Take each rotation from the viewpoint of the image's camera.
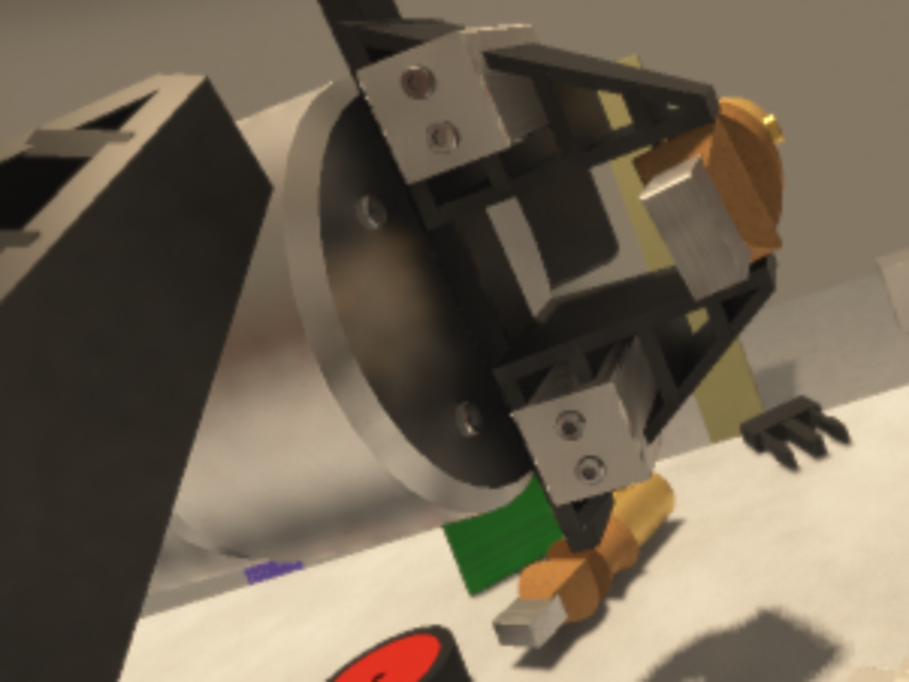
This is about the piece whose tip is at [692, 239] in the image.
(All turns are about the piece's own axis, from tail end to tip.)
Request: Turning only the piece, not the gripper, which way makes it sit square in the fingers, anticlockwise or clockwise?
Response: Clockwise

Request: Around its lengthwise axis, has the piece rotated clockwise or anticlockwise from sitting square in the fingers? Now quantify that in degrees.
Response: Anticlockwise, 7°
